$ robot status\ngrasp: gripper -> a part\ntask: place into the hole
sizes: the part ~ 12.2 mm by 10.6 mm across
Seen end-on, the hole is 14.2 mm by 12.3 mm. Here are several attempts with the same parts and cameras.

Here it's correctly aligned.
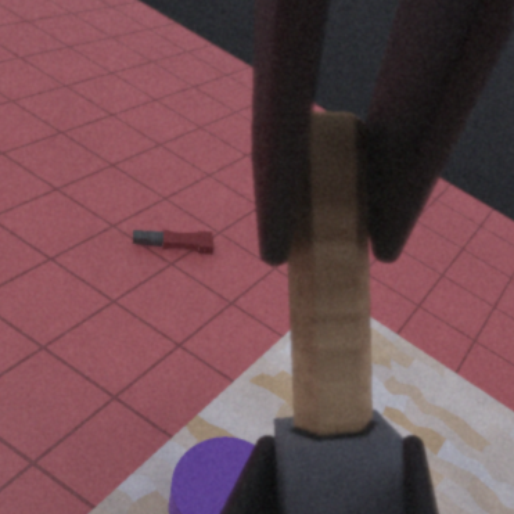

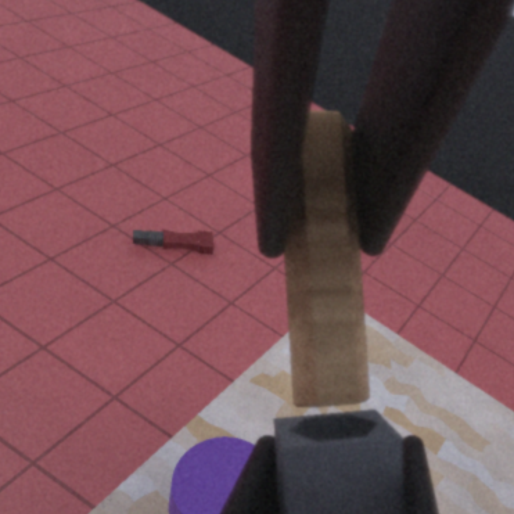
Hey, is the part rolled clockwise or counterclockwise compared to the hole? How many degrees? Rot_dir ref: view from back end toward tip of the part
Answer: 0°
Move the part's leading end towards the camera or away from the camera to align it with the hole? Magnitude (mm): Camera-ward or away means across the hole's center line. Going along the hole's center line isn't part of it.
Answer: towards, 2 mm
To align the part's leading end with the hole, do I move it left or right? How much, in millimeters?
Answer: 0 mm
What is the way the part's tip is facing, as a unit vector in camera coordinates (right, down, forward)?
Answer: [0.07, 1.00, -0.05]

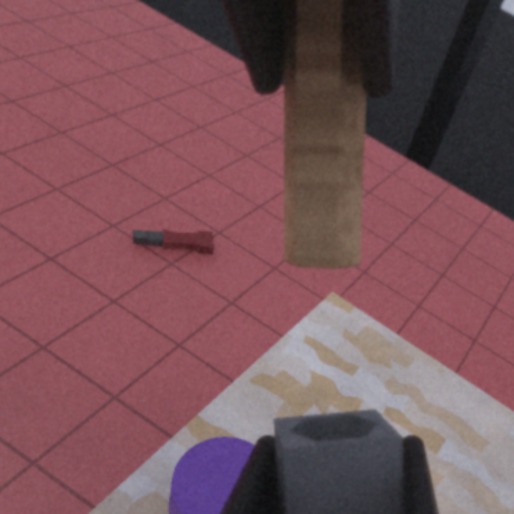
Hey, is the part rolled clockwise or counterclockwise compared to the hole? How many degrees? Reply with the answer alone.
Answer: clockwise, 20°
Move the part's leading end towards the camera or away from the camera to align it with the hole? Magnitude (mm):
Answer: towards, 7 mm
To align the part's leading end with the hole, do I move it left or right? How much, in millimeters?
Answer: right, 1 mm
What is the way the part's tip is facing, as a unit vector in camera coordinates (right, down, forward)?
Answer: [-0.04, 0.97, 0.24]

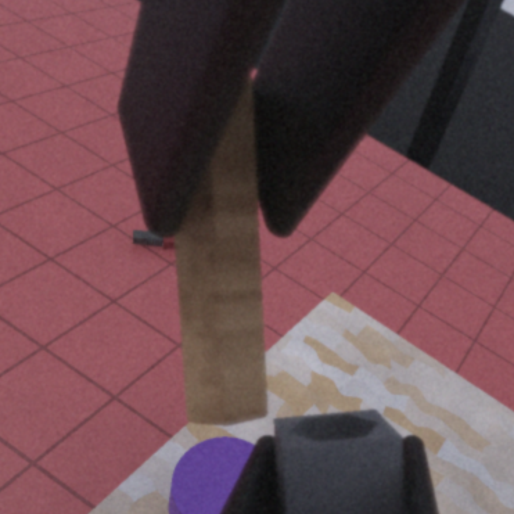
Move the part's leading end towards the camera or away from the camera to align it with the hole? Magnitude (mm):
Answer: away, 4 mm
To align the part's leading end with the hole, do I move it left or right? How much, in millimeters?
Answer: right, 15 mm
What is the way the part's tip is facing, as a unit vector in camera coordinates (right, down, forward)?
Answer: [0.02, 0.99, 0.15]

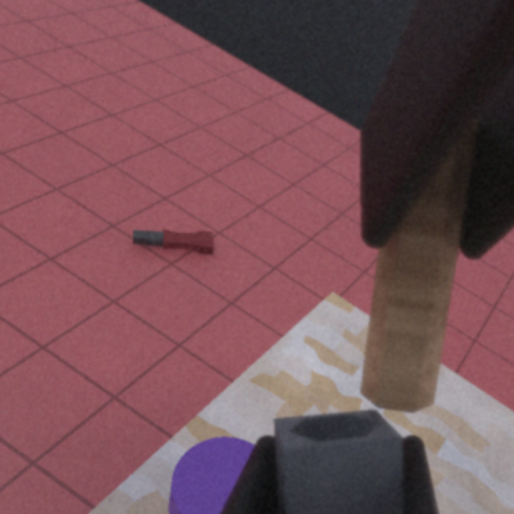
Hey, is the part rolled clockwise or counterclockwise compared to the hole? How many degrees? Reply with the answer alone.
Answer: clockwise, 18°
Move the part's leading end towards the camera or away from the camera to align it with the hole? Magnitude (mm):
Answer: towards, 6 mm
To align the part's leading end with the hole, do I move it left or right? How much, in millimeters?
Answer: left, 10 mm
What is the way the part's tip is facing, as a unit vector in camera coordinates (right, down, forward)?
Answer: [-0.13, 0.97, 0.21]

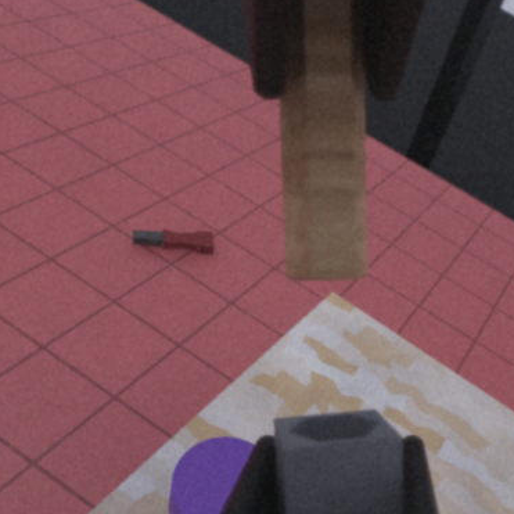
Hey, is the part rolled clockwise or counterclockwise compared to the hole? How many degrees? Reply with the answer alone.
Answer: 0°
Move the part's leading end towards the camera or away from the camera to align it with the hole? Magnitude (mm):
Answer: 0 mm
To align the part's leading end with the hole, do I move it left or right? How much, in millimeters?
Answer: 0 mm
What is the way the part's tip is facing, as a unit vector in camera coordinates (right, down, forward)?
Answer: [0.02, 0.99, 0.15]
